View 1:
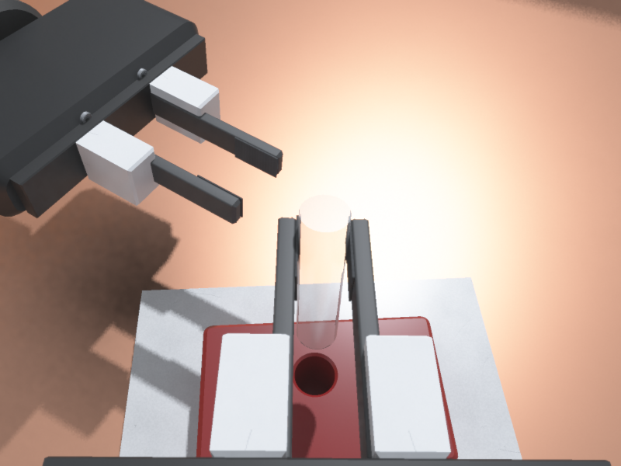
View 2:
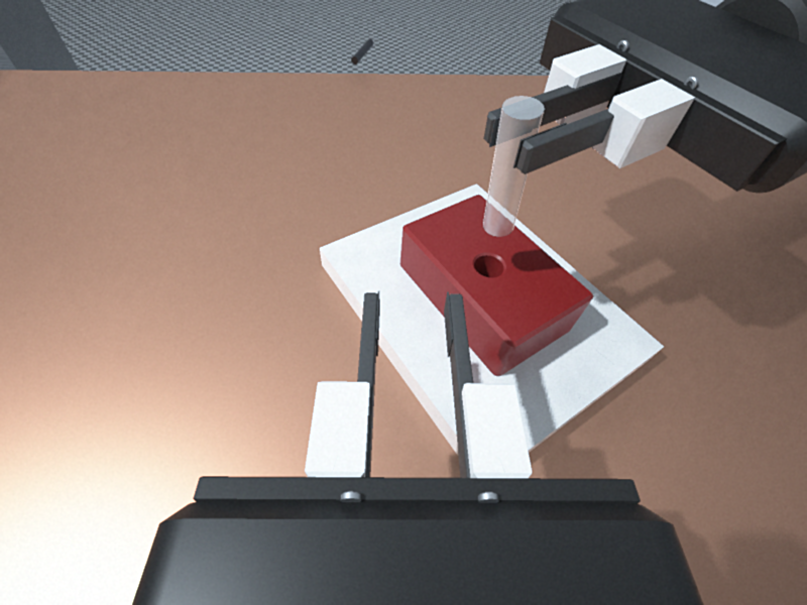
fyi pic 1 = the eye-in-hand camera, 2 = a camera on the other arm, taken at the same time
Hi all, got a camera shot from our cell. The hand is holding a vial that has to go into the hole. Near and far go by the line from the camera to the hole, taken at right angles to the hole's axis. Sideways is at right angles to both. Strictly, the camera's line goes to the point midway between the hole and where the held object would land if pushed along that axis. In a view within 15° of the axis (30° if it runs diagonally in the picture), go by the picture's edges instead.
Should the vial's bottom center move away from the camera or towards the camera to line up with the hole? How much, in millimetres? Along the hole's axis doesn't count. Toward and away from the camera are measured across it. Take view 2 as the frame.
3.1 mm away
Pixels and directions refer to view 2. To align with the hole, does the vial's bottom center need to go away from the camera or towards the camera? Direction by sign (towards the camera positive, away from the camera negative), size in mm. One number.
-3.1
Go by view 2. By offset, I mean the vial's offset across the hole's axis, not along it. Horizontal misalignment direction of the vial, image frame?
left
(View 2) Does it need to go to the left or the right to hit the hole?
right
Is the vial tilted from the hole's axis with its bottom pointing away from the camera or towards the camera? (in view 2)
Away
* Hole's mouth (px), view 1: (314, 374)
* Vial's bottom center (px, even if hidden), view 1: (316, 333)
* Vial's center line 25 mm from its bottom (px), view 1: (319, 290)
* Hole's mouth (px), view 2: (489, 264)
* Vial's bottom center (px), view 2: (498, 226)
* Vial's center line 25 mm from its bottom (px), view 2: (506, 185)
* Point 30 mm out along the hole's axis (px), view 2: (503, 222)
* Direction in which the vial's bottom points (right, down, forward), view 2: [0.05, 0.54, 0.84]
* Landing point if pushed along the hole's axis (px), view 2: (484, 267)
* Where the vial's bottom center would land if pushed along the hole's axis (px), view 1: (313, 365)
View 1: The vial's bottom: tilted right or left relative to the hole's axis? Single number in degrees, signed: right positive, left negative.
1
